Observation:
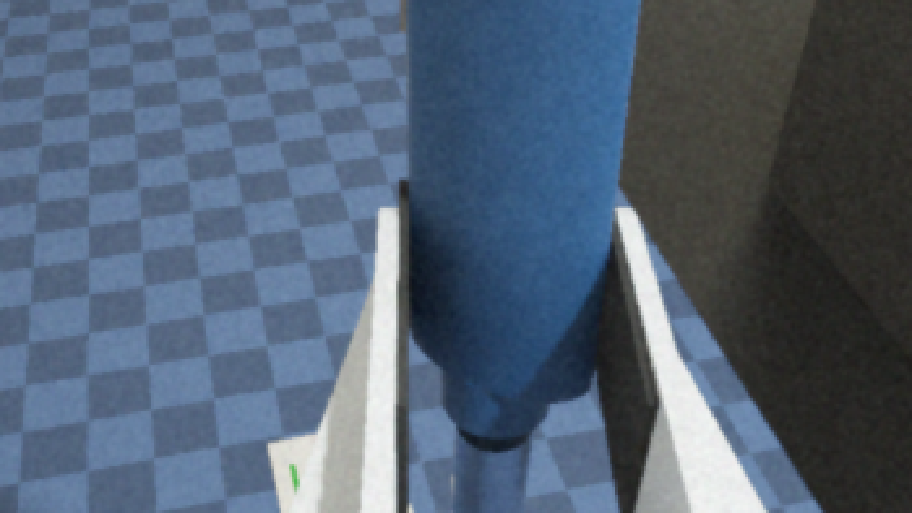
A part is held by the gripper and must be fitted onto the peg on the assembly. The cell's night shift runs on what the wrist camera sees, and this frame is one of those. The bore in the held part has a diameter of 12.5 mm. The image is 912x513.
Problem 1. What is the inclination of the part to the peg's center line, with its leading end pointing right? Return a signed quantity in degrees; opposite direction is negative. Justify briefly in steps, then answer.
Leading end at (495, 399)
50 mm back along its center line: (511, 110)
If it were straight, that would be at (515, 126)
The difference has a component of 5.7 px left
At about 8.15 px/mm, that's 5.7 / 8.15 = 0.7 mm
Its back end leans asin(0.7 / 50) = 1° that way, so its leading end points right
=> +1
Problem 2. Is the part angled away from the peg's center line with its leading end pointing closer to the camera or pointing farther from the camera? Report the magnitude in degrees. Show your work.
If it were straight, the part would be seen about 41° from end-on
It's seen about 45° from end-on
Its back end leans 45 - 41 = 4° farther from the camera, so its leading end points closer to the camera
=> Closer, 4°
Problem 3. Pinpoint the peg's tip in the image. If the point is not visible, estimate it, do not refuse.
(494, 420)
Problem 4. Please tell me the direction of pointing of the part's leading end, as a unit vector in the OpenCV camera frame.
[0.01, 0.82, 0.58]
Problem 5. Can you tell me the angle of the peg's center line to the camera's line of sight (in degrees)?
40°
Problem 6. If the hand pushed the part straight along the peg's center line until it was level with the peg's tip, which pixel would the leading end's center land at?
(494, 420)
